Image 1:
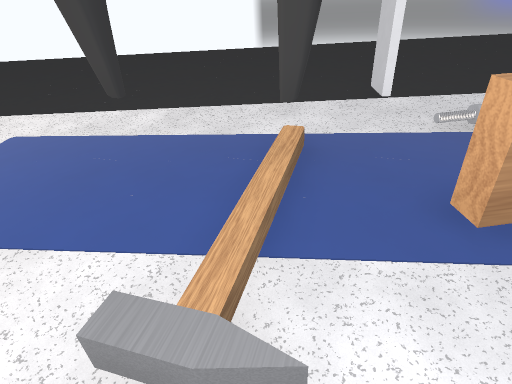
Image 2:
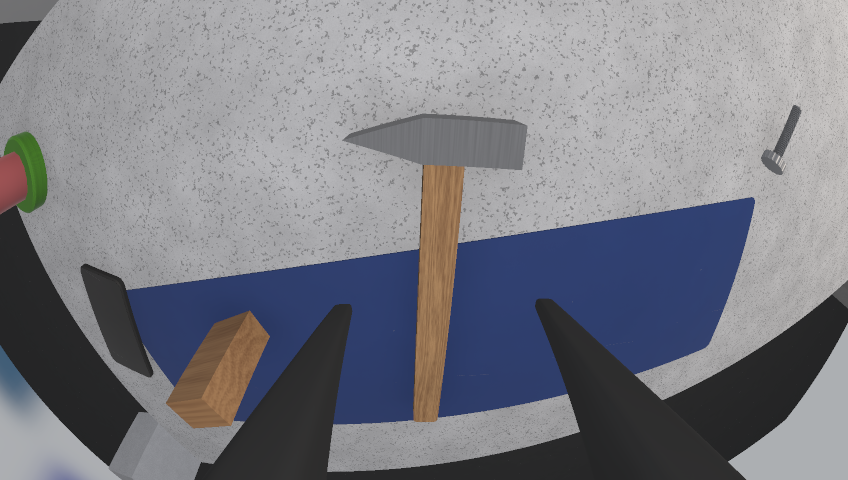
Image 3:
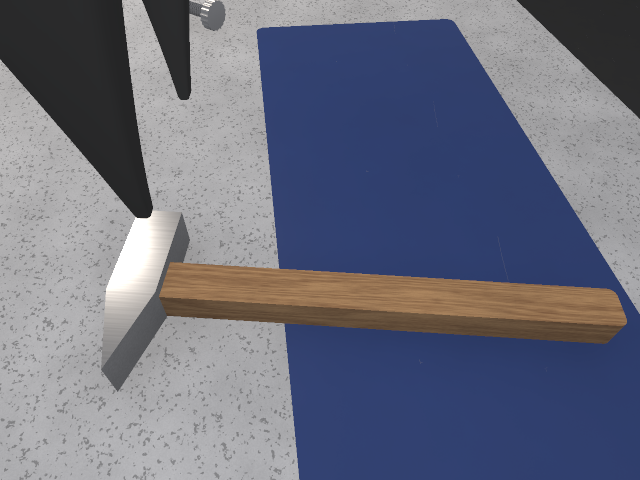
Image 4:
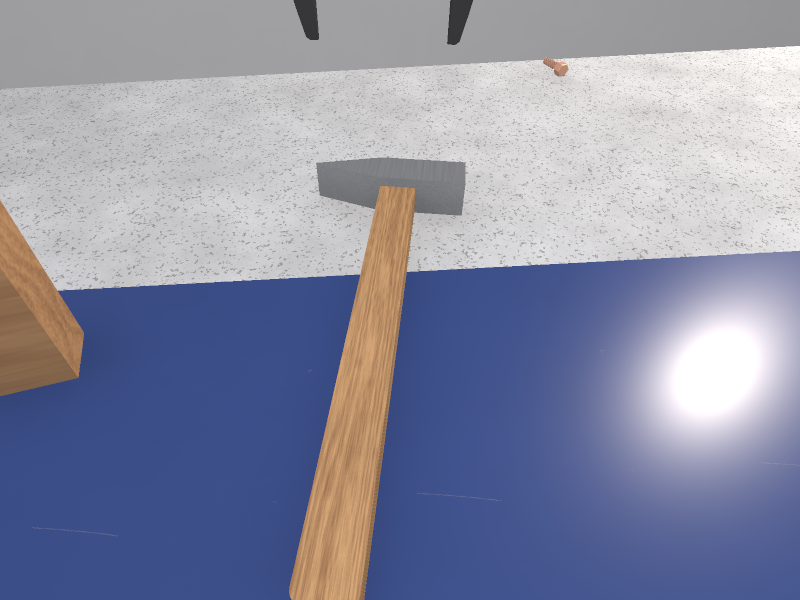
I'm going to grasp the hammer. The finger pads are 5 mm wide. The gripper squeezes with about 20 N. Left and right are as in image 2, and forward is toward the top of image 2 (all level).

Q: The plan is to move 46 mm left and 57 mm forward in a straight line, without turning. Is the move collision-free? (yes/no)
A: yes
